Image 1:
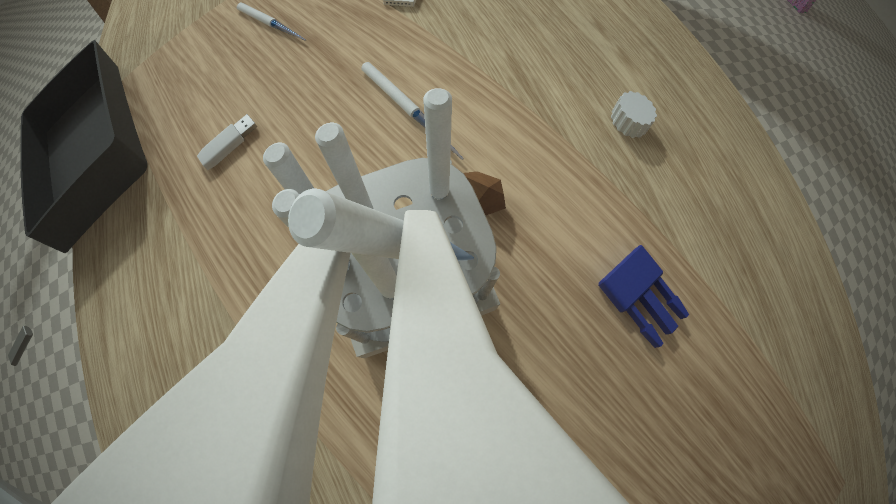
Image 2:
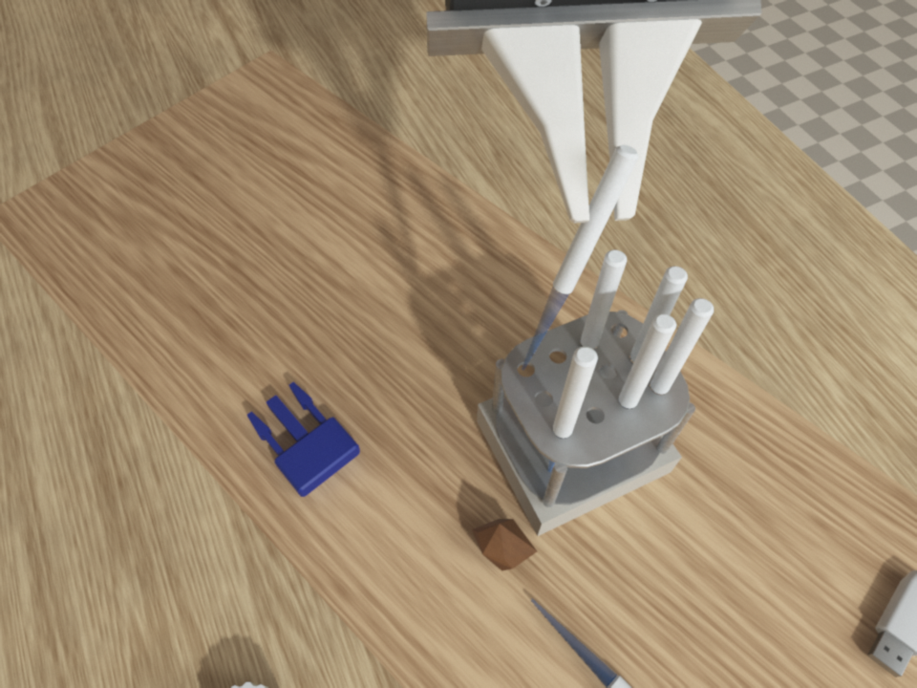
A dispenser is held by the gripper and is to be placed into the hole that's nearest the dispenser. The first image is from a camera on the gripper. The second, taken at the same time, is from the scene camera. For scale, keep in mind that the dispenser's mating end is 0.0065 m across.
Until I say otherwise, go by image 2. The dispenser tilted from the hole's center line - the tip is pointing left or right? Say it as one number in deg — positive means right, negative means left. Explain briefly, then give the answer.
Tip at [522, 369]
50 mm back along its center line: [569, 273]
If it were straight, that would be at [535, 296]
The difference has a component of 30.4 px right
At about 2.94 px/mm, that's 30.4 / 2.94 = 10.3 mm
Its top leans asin(10.3 / 50) = 12° that way, so its tip points left
So: -12
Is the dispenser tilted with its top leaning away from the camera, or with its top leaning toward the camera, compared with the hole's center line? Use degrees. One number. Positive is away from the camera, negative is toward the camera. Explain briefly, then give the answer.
Tip at [522, 369]
50 mm back along its center line: [569, 273]
If it were straight, that would be at [535, 296]
The difference has a component of 33.5 px away from the camera
At about 2.33 px/mm, that's 33.5 / 2.33 = 14.4 mm
Its top leans asin(14.4 / 50) = 17° that way, so its tip points toward the camera
So: 17
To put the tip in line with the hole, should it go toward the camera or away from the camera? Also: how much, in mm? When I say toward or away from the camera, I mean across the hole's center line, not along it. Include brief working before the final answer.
Image 2: tip at [522, 369], hole at [526, 369]
Image 1: tip at [472, 258], hole at [468, 260]
Let g be the gap along the axis, d the offset away from image 2's camera, and s the offset to the right in image 2
s ≈ -1.3 mm
In image 2 it looks -0.2 mm out along the axis: 0.5 g + 0.87 d = -0.2
In image 1 it looks 1.1 mm out along the axis: 0.28 g - 0.96 d + 0.05 s = 1.1
Solving: g = 1.1 mm, d = -0.9 mm
So: Away, 0.9 mm
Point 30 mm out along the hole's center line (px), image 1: [474, 231]
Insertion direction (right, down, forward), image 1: [0.00, 0.30, 0.96]
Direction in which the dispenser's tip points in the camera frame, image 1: [0.28, 0.07, 0.96]
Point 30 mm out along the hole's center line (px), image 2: [533, 328]
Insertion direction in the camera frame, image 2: [0.00, 0.52, 0.85]
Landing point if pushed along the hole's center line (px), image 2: [522, 370]
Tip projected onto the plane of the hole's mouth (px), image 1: [472, 258]
